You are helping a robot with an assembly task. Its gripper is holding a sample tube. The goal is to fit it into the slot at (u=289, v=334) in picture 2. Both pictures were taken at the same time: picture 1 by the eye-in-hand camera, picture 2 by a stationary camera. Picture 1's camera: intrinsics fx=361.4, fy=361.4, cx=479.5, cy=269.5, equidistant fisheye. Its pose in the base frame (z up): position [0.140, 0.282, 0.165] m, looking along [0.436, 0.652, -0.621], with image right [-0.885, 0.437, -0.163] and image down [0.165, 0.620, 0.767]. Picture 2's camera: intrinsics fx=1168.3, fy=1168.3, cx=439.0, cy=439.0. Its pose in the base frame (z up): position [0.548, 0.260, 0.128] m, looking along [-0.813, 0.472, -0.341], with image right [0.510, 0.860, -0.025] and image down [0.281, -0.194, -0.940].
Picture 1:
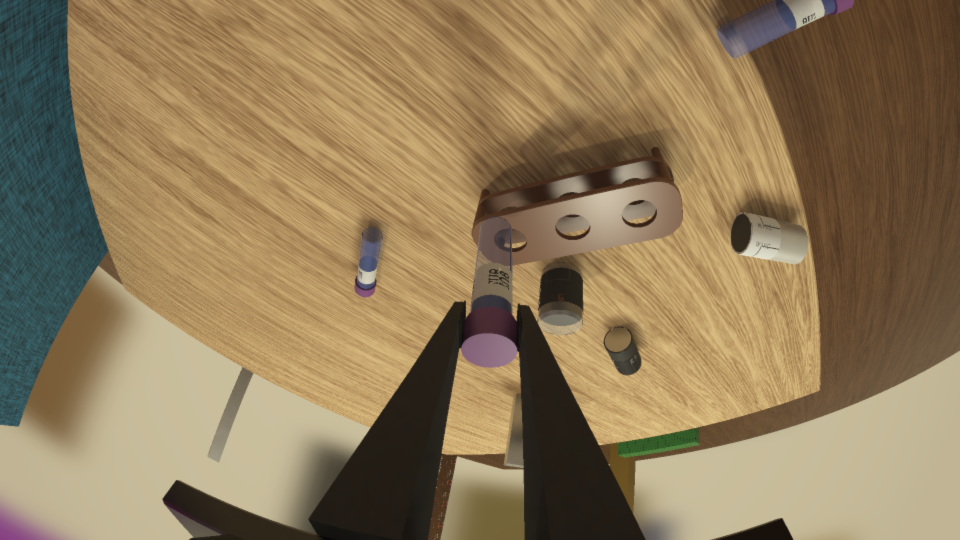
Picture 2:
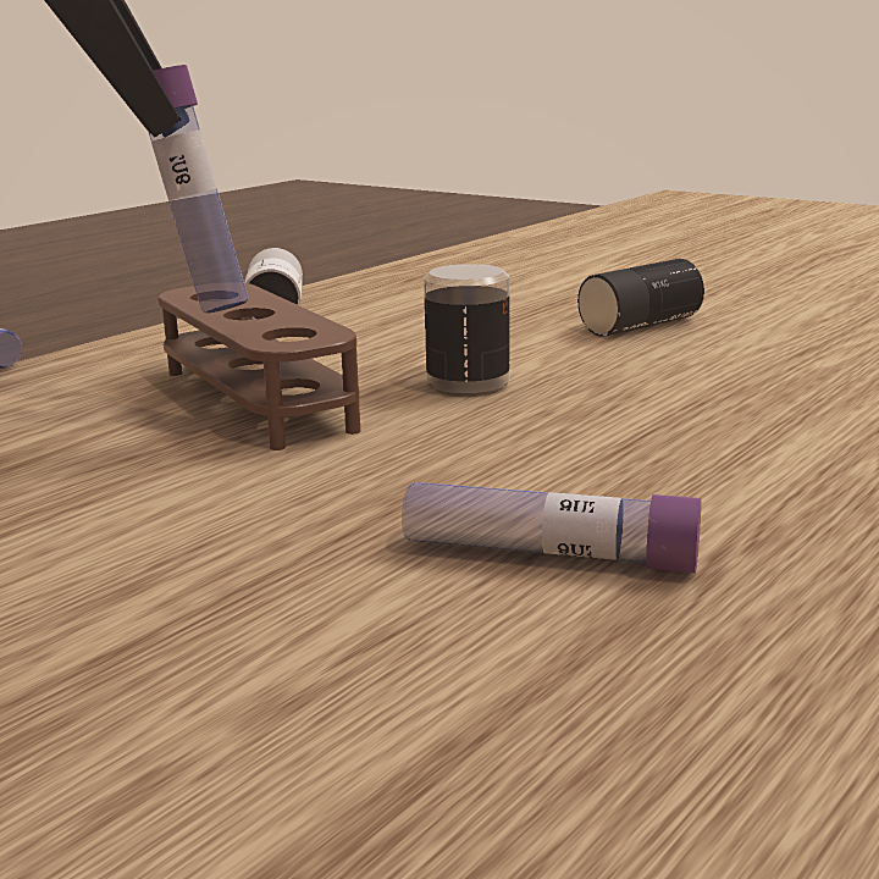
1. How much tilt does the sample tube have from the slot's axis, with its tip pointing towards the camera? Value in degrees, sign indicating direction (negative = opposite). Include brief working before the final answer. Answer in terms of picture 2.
If it were straight, the sample tube would be seen about 77° from end-on
It's seen about 84° from end-on
Its tail end leans 84 - 77 = 7° away from the camera, so its tip points towards the camera
So: +7
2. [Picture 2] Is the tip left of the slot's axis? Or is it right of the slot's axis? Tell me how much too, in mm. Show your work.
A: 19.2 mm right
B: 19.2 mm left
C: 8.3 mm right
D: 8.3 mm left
Tip at (225, 307), slot at (289, 334)
Gap along the axis ≈ 11.5 mm
Pushed straight in, it lands at (229, 342)
Its miss has a component of 60.7 px left
Scale that way ≈ 3.16 px/mm
Offset = 60.7 / 3.16 = 19.2 mm
So: B
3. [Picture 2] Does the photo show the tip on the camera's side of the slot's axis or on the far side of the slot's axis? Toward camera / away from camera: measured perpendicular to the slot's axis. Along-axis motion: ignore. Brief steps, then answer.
Picture 2: tip at (225, 307), slot at (289, 334)
Picture 1: tip at (495, 229), slot at (510, 240)
Let g be the gap along the axis, d the offset away from picture 2's camera, and s the offset to the right in picture 2
s ≈ -19.2 mm
In picture 2 it looks 9.7 mm out along the axis: 0.97 g + 0.25 d + 0.01 s = 9.7
In picture 1 it looks -7.6 mm across the axis (right is positive): 0.99 d + 0.13 s = -7.6
Solving: g = 11.5 mm, d = -5.2 mm
So: Camera's side
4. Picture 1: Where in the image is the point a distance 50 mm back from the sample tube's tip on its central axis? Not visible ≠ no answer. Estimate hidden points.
(491, 303)
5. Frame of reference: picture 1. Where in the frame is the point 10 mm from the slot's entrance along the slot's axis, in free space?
(508, 254)
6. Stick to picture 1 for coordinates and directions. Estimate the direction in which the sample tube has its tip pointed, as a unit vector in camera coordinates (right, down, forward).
[0.06, -0.63, 0.77]
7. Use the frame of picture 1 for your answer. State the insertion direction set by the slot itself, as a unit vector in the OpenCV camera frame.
[0.16, -0.77, 0.62]
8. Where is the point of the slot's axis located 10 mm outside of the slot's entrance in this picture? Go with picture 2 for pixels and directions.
(287, 304)
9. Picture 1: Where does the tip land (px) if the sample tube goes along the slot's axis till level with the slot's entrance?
(498, 213)
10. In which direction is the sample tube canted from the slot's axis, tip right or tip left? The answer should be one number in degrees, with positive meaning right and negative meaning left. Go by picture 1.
-5
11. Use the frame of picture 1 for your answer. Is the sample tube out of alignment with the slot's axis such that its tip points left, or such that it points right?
Left
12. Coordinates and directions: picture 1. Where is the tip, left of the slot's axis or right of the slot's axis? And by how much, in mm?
Left, 8.1 mm
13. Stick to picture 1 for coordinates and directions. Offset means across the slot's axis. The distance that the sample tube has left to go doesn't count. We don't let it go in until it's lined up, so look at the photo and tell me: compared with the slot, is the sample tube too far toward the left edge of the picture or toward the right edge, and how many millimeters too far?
Toward the left edge, 8.1 mm
